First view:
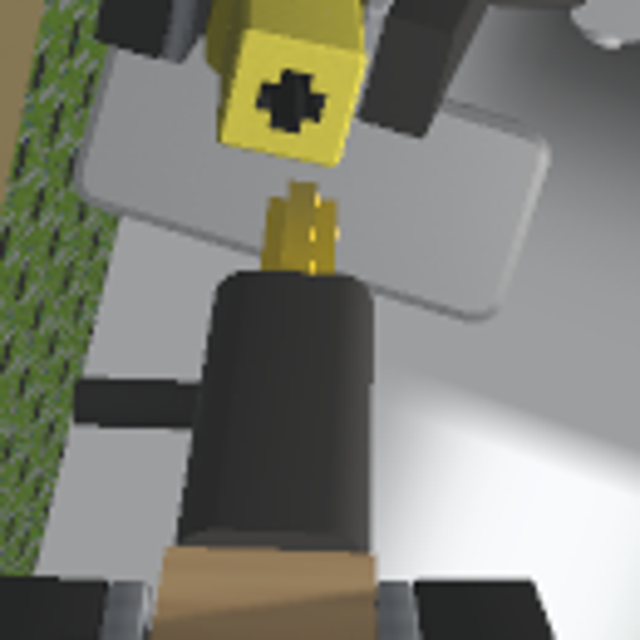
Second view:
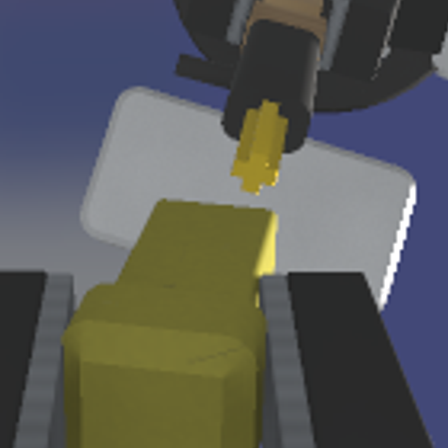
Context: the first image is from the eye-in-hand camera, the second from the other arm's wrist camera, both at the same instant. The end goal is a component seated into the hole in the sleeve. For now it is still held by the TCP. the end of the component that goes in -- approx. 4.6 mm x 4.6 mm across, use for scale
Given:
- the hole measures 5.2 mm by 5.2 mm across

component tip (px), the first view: (302, 210)
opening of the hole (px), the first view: (290, 101)
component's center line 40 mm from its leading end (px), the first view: (270, 587)
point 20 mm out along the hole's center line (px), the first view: (292, 224)
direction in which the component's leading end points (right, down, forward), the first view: [0.01, -0.52, 0.86]
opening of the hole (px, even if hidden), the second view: (215, 256)
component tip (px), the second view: (254, 173)
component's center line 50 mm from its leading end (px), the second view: (287, 24)
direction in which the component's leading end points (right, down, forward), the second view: [-0.10, 0.35, -0.93]
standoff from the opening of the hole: 23 mm
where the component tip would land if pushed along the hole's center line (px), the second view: (215, 283)
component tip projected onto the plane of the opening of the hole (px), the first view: (299, 72)

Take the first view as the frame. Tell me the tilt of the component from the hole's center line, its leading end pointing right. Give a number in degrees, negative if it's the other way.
3

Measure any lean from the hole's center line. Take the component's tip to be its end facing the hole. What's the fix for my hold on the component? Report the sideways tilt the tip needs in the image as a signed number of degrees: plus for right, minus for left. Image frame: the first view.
-3°

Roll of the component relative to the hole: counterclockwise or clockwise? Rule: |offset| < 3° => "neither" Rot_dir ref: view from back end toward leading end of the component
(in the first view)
counterclockwise

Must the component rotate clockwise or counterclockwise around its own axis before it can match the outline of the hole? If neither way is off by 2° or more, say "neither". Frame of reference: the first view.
clockwise

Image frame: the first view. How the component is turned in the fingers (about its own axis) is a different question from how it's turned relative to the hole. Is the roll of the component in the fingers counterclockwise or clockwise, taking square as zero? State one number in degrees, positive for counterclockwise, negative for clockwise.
0

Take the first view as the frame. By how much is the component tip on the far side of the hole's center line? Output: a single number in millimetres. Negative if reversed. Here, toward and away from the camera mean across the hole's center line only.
-2

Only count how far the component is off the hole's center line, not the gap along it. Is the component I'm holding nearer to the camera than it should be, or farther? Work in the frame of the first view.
It's nearer than it should be.

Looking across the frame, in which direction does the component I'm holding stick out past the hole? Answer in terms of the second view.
To the right.
